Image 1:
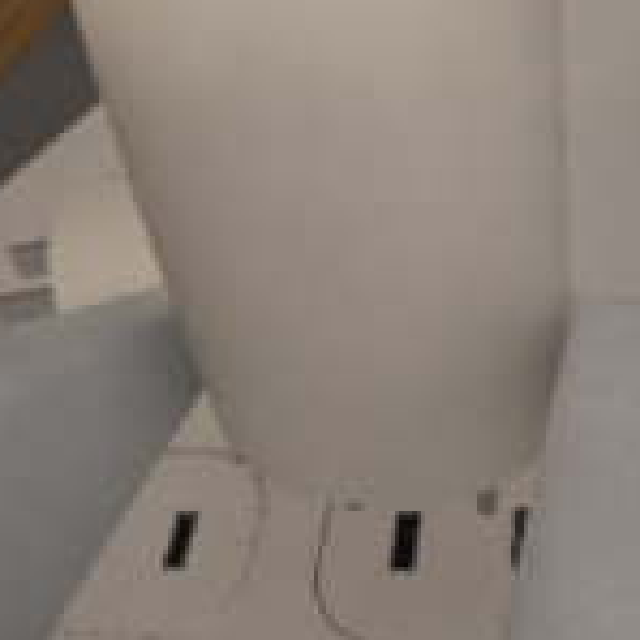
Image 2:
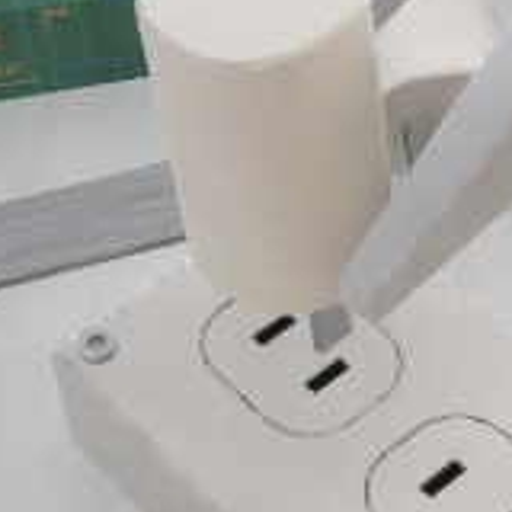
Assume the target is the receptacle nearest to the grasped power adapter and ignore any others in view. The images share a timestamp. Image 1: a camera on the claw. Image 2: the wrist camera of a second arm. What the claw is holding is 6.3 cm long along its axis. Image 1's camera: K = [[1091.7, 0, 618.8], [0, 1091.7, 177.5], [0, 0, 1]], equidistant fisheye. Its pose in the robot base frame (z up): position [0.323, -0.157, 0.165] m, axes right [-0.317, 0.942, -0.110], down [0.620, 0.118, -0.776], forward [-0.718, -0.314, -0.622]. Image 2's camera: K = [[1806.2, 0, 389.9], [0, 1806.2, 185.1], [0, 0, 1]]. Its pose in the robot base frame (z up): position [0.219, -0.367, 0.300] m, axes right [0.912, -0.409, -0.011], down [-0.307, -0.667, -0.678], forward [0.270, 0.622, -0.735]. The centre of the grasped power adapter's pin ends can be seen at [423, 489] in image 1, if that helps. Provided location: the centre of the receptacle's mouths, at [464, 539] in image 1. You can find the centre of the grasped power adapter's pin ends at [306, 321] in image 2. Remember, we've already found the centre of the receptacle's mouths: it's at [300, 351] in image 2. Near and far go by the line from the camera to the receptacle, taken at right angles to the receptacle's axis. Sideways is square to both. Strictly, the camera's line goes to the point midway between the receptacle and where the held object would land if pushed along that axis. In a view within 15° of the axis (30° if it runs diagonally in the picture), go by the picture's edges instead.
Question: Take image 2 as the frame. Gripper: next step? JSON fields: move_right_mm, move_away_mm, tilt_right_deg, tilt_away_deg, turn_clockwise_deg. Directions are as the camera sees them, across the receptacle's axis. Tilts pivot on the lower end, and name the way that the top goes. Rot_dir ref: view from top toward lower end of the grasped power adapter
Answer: {"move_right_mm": -1.3, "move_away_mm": 1.5, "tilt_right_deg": 4, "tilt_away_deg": -5, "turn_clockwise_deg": 0}
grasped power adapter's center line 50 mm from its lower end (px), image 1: [332, 35]
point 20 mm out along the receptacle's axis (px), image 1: [416, 418]
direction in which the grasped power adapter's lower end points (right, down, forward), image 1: [0.00, 0.78, 0.63]
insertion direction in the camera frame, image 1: [0.11, 0.78, 0.62]
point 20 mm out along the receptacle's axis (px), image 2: [294, 270]
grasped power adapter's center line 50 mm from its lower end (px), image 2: [263, 69]
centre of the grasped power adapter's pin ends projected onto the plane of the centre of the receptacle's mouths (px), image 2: [309, 358]
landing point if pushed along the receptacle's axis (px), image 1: [446, 541]
